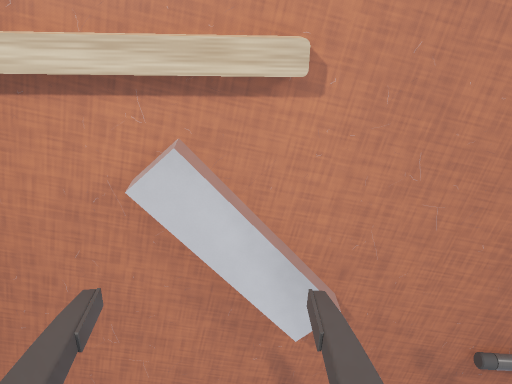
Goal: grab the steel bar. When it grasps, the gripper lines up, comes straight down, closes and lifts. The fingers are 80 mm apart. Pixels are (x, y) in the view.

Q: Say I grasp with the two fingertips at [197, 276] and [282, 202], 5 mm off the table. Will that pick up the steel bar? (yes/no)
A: yes
